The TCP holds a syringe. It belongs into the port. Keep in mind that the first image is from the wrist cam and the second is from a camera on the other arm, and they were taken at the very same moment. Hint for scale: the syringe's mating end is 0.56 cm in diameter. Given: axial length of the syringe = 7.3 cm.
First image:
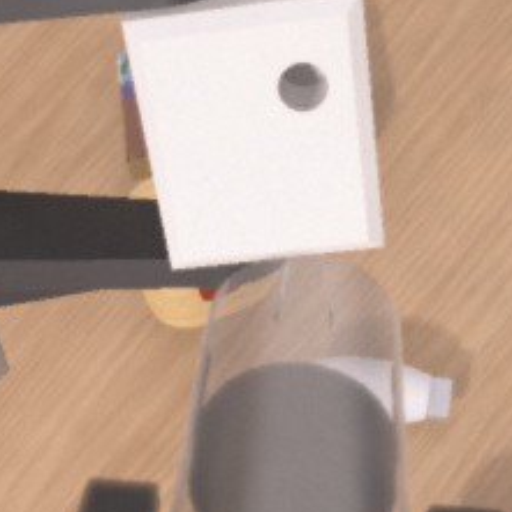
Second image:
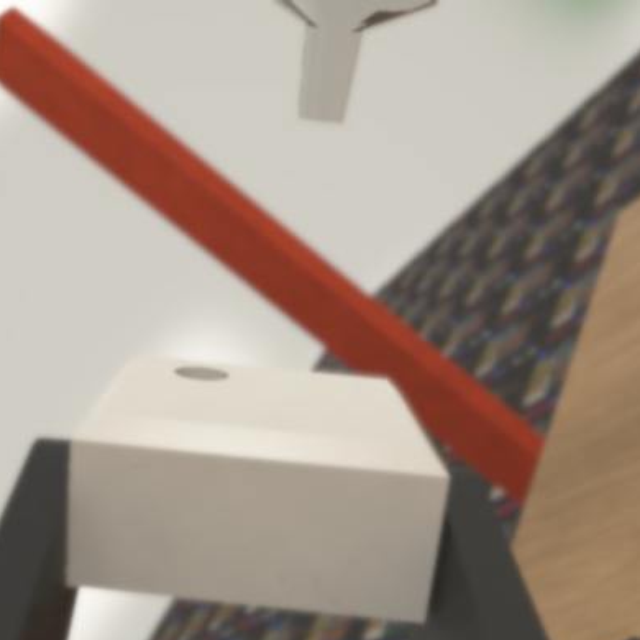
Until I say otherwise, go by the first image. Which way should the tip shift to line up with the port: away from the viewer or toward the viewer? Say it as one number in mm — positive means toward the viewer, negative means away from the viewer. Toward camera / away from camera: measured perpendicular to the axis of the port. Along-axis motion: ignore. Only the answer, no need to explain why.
9.6
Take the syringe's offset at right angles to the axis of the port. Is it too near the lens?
No
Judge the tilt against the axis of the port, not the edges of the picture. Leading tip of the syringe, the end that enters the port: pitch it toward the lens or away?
Away
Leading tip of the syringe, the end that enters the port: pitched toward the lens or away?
Toward the lens
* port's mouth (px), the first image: (303,87)
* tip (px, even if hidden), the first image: (307,272)
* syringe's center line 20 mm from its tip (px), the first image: (298,389)
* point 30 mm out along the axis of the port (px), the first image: (302,199)
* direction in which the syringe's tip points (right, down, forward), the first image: [0.08, -0.60, 0.79]
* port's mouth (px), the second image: (201,373)
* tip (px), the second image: (320,121)
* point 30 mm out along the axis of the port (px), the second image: (226,80)
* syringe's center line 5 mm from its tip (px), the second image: (328,67)
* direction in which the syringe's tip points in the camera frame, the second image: [-0.12, 0.94, 0.30]
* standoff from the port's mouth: 26.9 mm
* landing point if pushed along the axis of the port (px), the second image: (290,383)
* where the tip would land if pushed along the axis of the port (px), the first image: (306,164)
